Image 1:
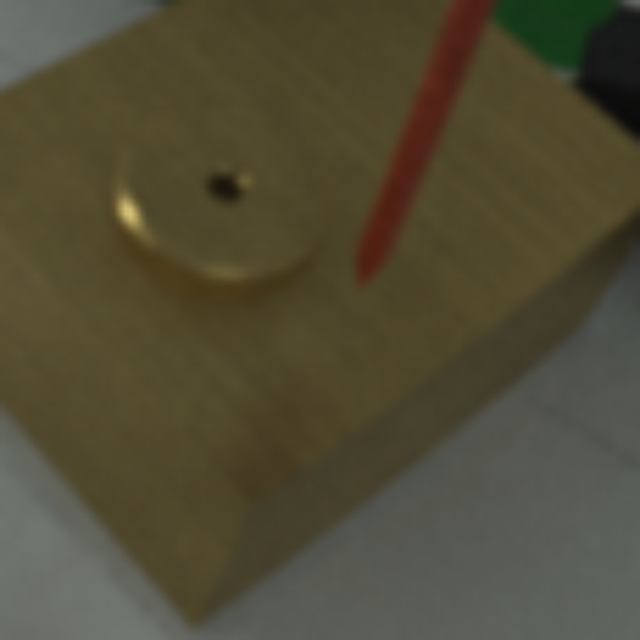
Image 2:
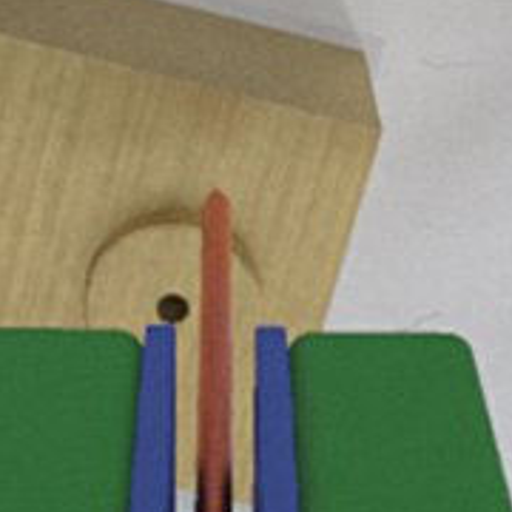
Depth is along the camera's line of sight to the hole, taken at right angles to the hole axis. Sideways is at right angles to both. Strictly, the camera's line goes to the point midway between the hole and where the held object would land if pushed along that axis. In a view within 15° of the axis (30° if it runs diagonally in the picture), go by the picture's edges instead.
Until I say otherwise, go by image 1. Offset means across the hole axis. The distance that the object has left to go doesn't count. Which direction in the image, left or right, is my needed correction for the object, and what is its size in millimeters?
Left, 11.8 mm
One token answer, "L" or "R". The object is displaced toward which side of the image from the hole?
R
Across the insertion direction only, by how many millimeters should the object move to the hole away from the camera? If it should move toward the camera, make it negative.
+7.7 mm
